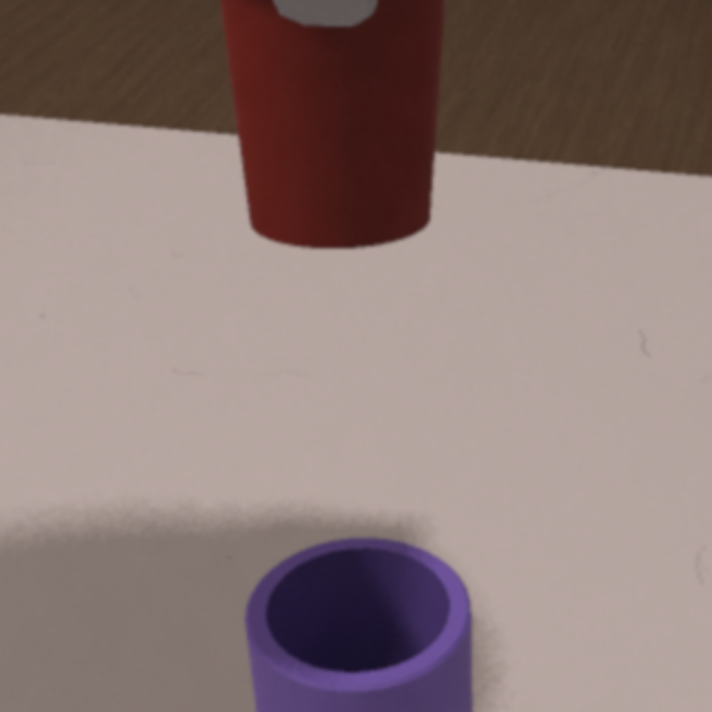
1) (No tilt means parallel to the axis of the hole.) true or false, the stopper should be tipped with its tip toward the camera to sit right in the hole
false
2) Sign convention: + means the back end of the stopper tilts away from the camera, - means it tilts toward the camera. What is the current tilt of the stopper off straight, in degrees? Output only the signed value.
+9
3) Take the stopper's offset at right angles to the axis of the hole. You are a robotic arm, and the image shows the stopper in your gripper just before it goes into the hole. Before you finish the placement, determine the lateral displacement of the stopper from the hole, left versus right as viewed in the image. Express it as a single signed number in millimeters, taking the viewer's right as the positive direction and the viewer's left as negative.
+0.7 mm
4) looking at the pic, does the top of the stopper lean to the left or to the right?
right
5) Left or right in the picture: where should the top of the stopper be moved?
Left
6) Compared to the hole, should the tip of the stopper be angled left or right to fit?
Right.
